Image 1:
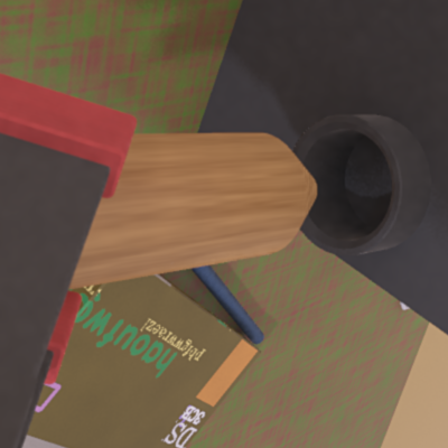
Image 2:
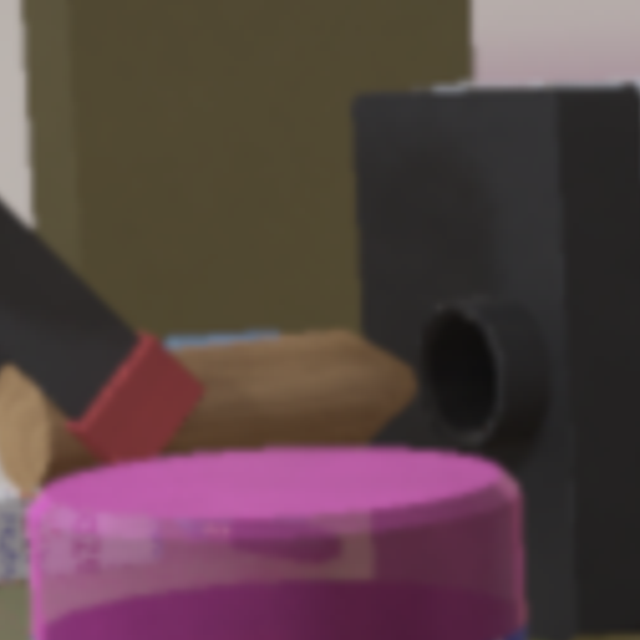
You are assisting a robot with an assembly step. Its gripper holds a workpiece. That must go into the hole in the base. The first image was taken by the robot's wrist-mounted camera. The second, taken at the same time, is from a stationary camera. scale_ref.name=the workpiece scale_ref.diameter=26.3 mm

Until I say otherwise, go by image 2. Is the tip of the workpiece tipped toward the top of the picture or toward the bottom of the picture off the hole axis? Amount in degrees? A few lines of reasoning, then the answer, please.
Tip at x=405, y=382
50 mm back along its center line: x=211, y=405
If it were straight, that would be at x=211, y=405
The difference has a component of 0.1 px toward the top of the picture
At about 4.71 px/mm, that's 0.1 / 4.71 = 0.0 mm
Its tail end leans asin(0.0 / 50) = 0° that way
Answer: 0°
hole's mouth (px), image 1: x=340, y=185
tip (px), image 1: x=303, y=189
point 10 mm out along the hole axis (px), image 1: x=314, y=187
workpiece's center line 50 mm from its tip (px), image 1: x=136, y=205
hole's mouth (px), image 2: x=457, y=376
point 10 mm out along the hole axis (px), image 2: x=420, y=380
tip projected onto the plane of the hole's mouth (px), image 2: x=457, y=376
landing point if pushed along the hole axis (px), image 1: x=339, y=186
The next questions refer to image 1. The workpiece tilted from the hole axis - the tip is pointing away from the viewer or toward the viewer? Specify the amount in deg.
0°
